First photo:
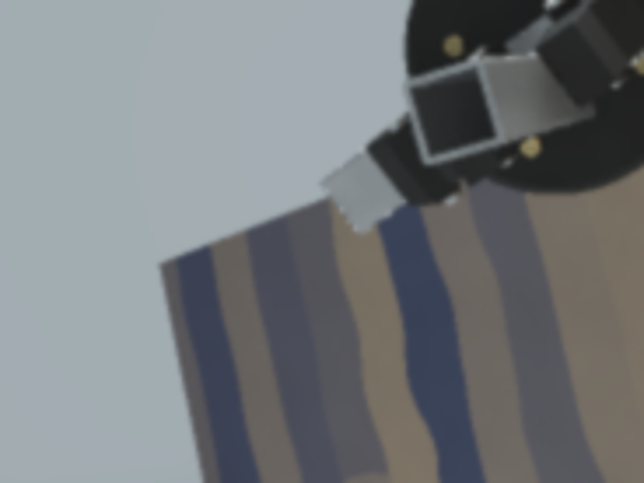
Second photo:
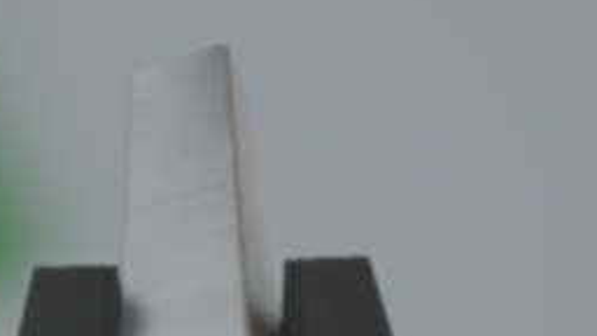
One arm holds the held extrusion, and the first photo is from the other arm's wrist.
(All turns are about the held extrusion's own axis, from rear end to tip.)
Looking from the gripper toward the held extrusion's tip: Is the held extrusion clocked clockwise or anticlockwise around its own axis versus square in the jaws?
anticlockwise
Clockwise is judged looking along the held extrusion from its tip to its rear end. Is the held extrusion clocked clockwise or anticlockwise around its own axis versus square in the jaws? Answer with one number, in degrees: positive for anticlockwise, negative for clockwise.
-19
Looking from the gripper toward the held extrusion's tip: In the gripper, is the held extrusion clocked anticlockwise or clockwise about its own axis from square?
anticlockwise
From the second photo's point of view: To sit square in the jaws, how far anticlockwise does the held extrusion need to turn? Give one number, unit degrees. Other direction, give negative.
-19
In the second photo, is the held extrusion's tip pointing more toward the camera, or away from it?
away
